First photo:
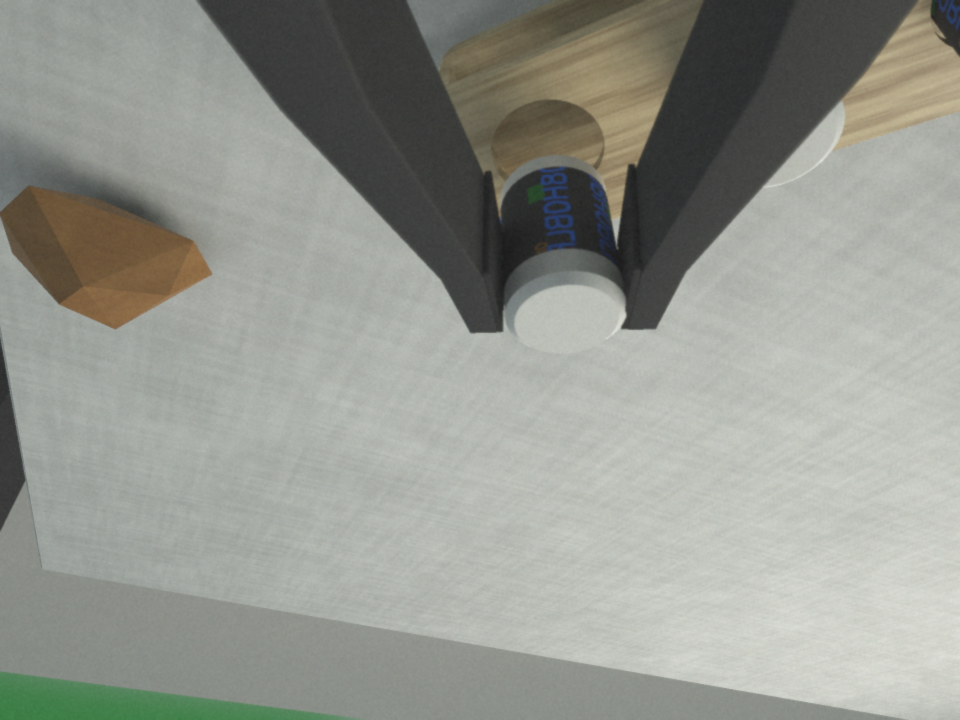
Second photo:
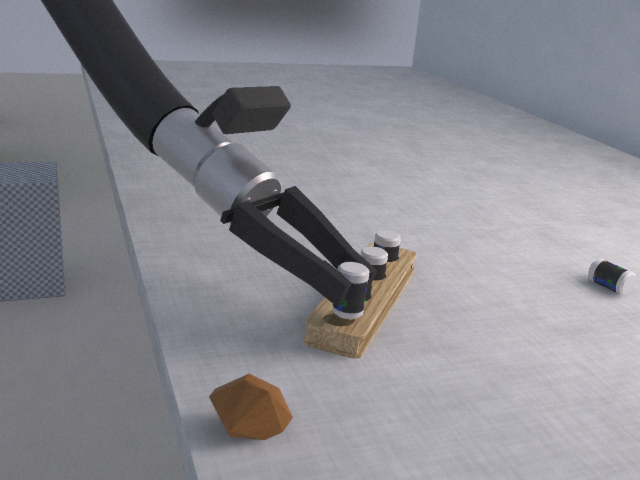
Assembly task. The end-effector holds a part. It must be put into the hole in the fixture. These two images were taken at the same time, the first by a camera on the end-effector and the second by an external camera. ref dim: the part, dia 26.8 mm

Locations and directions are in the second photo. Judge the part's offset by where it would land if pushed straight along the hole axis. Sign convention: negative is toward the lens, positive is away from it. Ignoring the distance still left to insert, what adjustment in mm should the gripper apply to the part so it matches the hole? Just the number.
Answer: 3.8

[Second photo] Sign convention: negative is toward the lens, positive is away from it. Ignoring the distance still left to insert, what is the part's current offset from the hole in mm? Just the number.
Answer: -3.8

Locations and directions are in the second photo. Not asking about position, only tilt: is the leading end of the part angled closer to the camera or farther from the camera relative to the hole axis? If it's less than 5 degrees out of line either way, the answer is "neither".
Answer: neither

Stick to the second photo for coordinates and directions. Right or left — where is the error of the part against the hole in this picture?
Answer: Right

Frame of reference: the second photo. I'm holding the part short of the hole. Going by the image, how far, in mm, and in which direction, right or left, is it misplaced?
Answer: 6.8 mm, right

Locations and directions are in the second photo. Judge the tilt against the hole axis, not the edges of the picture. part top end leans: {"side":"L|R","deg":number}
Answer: {"side":"R","deg":2}

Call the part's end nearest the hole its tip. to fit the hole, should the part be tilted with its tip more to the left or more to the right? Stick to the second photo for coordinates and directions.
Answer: right
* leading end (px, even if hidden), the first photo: [552, 194]
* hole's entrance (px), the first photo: [547, 150]
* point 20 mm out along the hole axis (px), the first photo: [548, 202]
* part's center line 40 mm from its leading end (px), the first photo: [565, 311]
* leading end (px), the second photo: [347, 313]
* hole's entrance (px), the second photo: [338, 317]
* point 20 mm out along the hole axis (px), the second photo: [340, 297]
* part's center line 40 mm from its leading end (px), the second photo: [353, 270]
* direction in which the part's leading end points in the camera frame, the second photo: [-0.12, 0.93, 0.35]
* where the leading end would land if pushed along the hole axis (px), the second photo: [346, 320]
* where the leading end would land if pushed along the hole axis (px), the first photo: [551, 175]

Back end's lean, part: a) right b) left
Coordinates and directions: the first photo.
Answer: a
